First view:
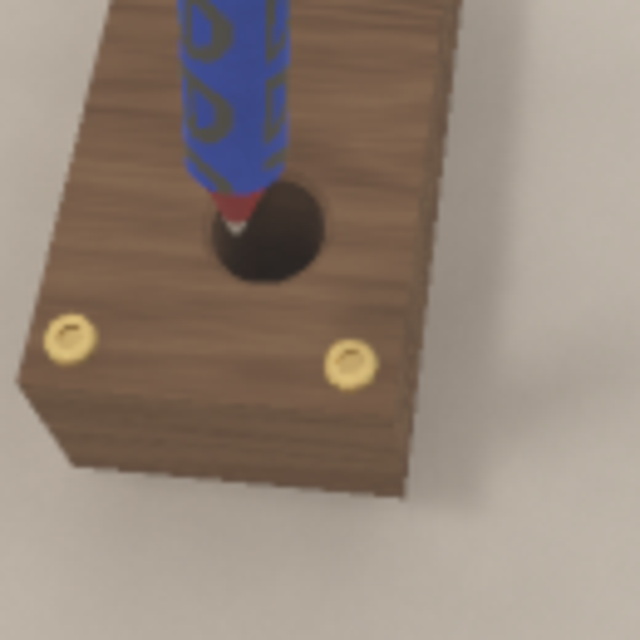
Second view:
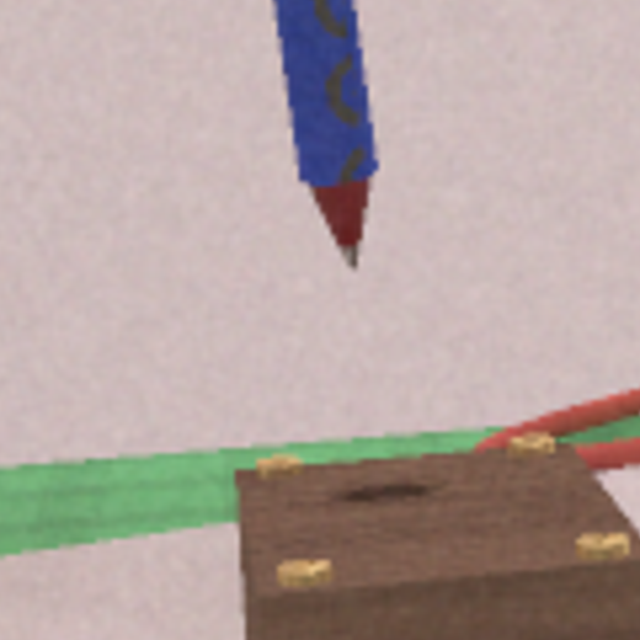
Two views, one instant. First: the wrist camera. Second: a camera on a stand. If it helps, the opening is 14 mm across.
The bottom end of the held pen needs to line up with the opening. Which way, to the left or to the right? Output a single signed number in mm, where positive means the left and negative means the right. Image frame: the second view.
-2
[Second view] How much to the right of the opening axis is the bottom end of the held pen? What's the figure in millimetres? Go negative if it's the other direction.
-2
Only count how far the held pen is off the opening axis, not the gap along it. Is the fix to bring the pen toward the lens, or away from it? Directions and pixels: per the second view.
Toward the lens, 12 mm.
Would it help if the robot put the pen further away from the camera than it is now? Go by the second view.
No
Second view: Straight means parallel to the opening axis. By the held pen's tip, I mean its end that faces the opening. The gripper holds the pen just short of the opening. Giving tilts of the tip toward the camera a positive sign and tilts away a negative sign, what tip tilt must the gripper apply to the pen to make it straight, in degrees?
+12°
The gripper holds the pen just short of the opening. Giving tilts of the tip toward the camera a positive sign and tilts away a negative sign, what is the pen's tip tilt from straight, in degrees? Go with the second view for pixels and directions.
-12°
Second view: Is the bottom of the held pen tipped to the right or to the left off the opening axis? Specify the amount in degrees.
Right, 4 degrees
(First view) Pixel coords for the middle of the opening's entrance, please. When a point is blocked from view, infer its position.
(267, 226)
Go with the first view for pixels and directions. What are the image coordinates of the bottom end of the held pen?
(236, 229)
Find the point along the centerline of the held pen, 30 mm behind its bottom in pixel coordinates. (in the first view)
(234, 38)
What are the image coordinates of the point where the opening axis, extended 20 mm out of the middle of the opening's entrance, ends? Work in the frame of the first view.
(247, 150)
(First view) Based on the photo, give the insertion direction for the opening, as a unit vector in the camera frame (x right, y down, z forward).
[0.03, 0.54, 0.84]
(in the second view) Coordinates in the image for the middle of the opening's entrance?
(385, 487)
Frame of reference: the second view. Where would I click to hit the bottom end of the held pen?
(352, 267)
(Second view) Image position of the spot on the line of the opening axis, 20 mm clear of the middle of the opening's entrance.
(375, 328)
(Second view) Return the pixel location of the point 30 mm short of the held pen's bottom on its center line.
(320, 43)
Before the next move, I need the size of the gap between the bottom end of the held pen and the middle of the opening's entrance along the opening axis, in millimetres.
26 mm
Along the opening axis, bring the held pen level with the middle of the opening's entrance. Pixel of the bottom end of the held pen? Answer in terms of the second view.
(365, 472)
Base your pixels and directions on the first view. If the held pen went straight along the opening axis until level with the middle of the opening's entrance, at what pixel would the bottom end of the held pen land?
(265, 324)
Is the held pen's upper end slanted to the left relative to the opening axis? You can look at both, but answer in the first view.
No
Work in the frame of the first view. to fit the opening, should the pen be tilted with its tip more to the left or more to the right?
right
